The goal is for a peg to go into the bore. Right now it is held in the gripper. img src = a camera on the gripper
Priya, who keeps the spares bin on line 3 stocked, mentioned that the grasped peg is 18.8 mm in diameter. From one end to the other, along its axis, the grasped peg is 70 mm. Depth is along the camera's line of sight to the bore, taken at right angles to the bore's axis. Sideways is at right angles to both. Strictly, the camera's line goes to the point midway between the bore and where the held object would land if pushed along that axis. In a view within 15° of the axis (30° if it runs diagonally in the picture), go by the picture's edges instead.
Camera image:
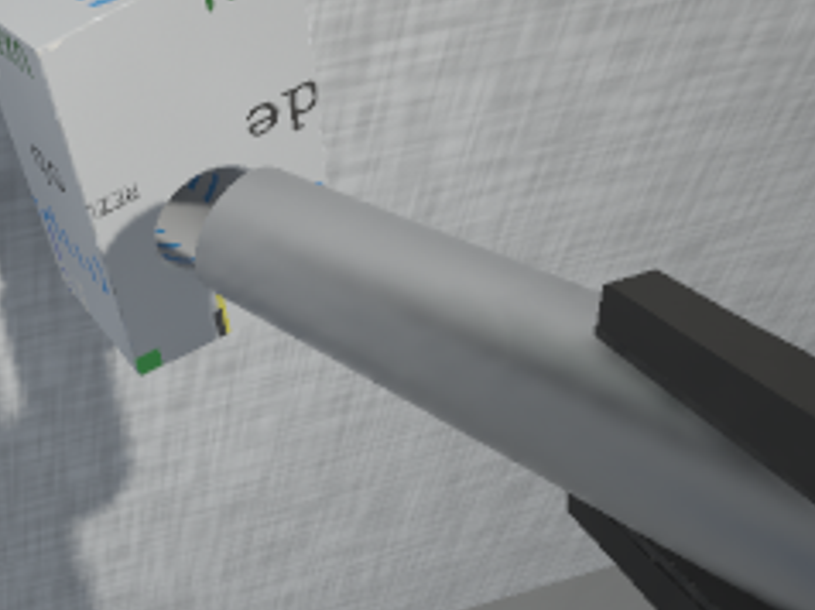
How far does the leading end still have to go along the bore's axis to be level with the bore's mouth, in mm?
18.5 mm

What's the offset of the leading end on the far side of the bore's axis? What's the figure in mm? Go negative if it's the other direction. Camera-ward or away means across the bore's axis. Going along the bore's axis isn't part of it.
-13.7

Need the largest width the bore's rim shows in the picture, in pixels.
122

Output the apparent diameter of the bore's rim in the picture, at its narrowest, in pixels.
83

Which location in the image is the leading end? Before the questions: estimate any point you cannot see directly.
[244, 230]

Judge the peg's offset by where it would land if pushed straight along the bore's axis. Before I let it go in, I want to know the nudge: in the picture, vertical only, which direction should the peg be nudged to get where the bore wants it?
Down

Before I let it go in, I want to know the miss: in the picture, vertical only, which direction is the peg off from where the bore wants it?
Up

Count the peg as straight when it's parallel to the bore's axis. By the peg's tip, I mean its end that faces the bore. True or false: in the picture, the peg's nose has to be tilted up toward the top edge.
True

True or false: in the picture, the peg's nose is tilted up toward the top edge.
False

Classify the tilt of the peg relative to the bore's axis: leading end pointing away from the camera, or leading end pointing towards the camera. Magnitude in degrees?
11° towards

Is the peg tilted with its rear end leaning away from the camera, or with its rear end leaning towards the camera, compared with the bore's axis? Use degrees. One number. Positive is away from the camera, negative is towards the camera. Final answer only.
11

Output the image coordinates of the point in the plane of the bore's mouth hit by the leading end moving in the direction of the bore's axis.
[171, 173]

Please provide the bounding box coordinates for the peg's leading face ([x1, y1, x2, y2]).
[194, 166, 292, 291]

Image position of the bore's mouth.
[211, 221]
